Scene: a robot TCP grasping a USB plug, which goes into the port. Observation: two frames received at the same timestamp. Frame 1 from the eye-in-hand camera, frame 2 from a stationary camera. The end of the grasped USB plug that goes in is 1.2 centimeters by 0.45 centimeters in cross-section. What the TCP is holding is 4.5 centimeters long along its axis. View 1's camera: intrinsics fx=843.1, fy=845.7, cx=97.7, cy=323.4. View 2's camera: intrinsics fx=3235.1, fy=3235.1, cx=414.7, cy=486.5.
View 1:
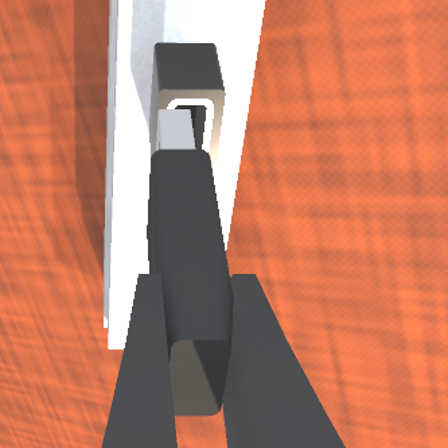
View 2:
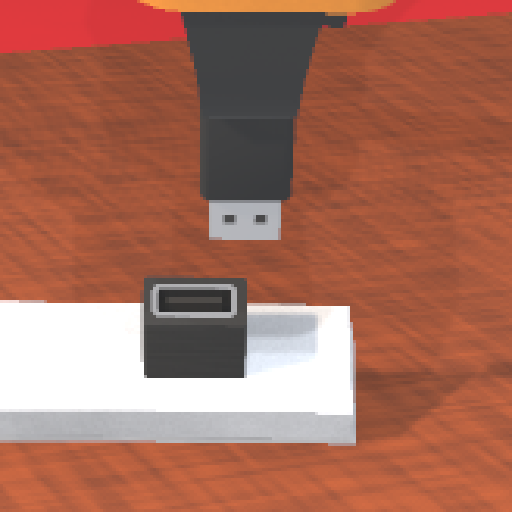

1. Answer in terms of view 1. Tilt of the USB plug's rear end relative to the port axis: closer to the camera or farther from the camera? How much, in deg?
0°
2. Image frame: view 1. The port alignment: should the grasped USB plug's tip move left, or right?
right
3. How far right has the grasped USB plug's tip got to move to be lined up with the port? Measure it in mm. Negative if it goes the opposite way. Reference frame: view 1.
3
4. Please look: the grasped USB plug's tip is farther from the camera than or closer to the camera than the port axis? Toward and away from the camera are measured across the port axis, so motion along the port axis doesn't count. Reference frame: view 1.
closer
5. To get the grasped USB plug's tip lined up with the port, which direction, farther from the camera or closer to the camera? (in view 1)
farther
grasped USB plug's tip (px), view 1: (171, 144)
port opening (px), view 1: (187, 139)
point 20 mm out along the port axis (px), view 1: (197, 215)
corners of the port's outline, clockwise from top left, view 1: (174, 104), (207, 105), (199, 171), (169, 171)
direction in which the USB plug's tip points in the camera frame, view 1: [0.00, -0.71, 0.70]
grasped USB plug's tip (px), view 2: (244, 230)
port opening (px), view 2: (194, 300)
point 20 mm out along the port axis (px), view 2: (195, 227)
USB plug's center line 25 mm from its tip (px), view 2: (246, 134)
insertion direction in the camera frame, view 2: [-0.06, 0.57, 0.82]
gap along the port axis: 14 mm
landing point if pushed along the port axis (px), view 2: (243, 282)
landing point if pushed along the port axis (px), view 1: (165, 93)
